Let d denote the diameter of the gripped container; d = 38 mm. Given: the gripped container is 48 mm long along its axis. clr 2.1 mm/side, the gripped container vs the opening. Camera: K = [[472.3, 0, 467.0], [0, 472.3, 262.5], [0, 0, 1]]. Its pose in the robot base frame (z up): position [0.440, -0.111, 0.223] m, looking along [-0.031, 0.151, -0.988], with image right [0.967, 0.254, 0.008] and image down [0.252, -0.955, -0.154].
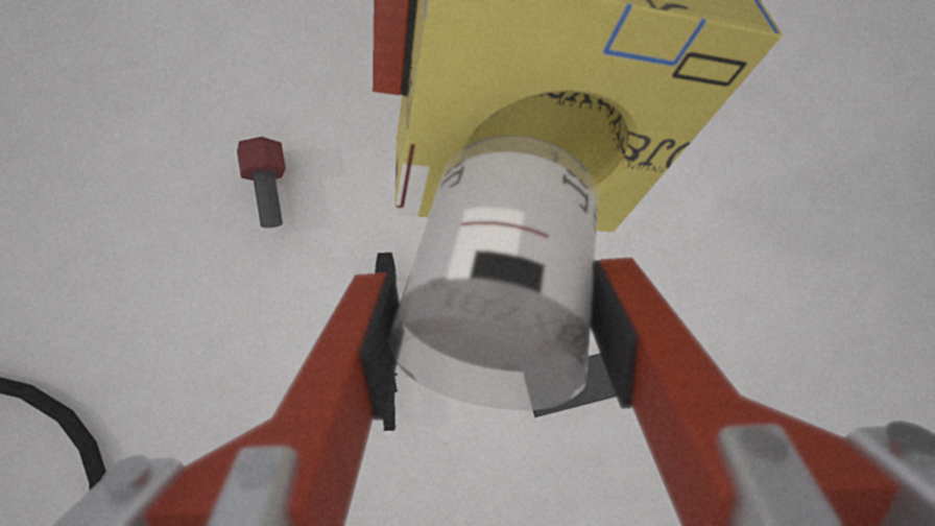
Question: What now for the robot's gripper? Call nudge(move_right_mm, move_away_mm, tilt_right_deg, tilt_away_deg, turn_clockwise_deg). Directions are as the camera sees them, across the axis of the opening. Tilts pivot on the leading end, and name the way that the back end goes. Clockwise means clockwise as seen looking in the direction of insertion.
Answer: nudge(8.4, 4.1, 14, 8, 0)

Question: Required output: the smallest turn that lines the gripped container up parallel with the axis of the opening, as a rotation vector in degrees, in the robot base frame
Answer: [2, 7, 14]

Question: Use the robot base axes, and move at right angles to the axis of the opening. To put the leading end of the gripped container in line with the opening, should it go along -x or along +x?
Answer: +x

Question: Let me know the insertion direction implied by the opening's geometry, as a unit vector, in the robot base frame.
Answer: [-0.30, 0.88, -0.37]

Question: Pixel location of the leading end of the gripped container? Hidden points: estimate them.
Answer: (518, 191)

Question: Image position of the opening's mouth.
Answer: (547, 162)

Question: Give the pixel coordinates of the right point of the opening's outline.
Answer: (630, 145)

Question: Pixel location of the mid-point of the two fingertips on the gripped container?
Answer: (493, 297)

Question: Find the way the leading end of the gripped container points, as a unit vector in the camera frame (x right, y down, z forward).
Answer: [0.20, -0.81, 0.56]

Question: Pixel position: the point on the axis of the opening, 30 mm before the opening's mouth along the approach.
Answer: (567, 261)

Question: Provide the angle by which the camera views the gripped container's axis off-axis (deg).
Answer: 47°

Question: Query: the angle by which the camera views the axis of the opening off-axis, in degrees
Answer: 49°

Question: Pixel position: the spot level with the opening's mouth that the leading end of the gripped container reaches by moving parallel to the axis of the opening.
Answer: (513, 159)
